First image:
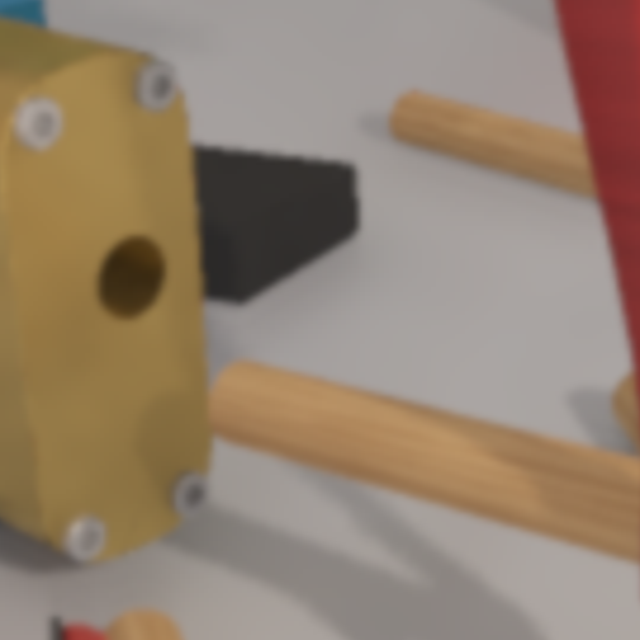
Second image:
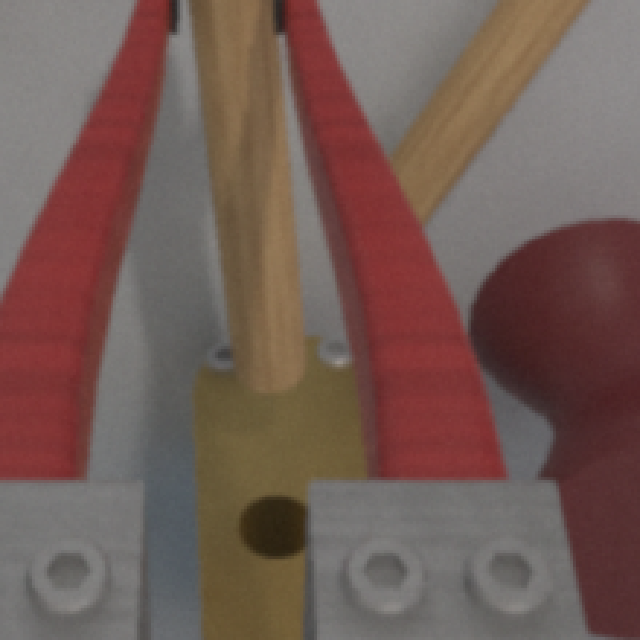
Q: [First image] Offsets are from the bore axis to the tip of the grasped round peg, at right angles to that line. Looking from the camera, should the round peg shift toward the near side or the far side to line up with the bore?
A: Near side
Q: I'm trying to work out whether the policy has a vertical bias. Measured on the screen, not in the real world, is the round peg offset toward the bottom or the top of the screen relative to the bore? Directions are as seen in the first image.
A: Bottom
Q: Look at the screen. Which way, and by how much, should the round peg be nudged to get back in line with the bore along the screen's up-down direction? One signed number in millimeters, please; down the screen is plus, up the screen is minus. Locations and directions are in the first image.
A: -9.4 mm
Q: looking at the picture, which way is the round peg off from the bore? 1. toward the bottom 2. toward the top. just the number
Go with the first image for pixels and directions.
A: 1
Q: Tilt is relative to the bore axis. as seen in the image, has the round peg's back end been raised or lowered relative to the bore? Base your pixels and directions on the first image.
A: it's been raised.
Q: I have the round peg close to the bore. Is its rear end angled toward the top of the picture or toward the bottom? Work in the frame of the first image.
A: Top
